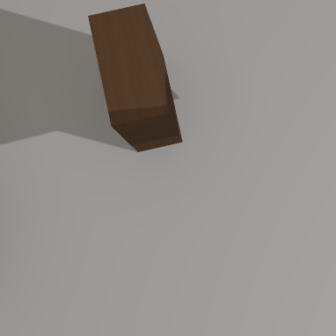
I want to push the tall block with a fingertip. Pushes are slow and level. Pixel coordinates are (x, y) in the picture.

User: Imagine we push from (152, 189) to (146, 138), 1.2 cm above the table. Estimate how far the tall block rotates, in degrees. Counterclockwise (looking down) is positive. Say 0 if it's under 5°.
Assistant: 0
